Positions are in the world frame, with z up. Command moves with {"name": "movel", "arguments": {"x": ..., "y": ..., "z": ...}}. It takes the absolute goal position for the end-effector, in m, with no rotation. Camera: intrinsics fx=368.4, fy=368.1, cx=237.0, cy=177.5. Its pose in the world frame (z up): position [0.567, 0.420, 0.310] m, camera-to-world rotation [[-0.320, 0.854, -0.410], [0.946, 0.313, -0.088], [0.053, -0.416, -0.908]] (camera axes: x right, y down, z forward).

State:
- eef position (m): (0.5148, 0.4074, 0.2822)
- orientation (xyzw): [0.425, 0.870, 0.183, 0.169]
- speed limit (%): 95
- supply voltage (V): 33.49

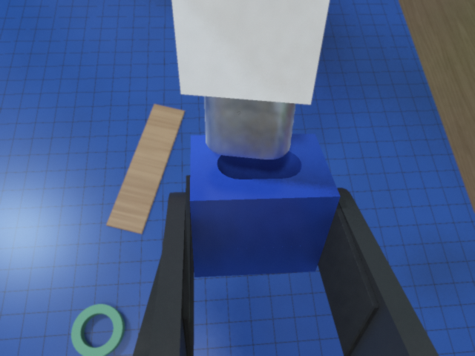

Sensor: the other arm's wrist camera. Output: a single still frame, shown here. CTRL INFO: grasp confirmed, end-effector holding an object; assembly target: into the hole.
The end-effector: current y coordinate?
0.4074
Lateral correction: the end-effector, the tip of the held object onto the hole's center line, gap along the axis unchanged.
{"name": "movel", "arguments": {"x": 0.5138, "y": 0.4099, "z": 0.2821}}
